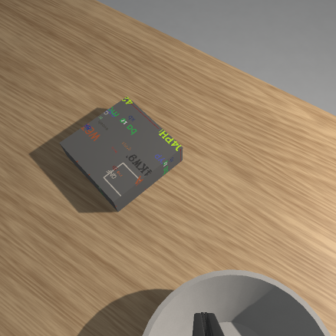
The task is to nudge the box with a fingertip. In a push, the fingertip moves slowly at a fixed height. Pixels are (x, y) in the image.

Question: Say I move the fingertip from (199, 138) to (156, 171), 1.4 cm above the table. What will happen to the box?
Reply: It slides, and turns clockwise by about 30° (seen from above).
